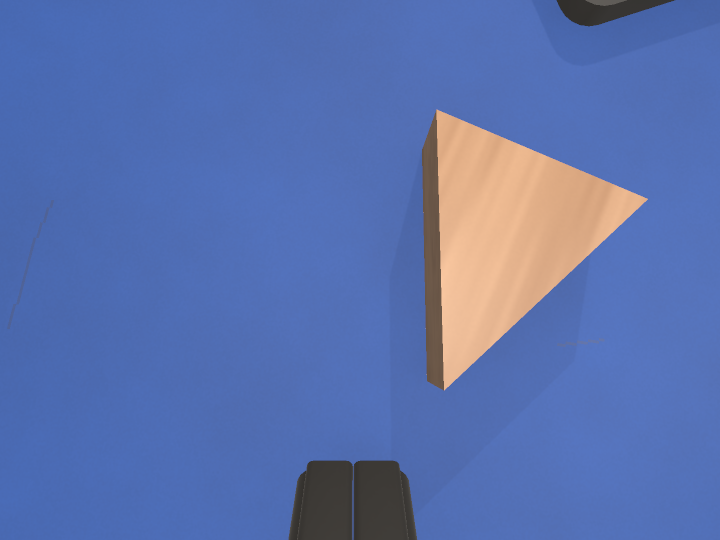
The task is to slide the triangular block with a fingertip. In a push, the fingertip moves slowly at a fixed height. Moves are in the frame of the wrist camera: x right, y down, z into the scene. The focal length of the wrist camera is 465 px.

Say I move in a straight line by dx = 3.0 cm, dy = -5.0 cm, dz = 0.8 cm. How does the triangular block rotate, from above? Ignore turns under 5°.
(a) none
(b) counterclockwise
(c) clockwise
b

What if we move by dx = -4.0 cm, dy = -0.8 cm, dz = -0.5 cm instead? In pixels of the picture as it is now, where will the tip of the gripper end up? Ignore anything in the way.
(177, 457)
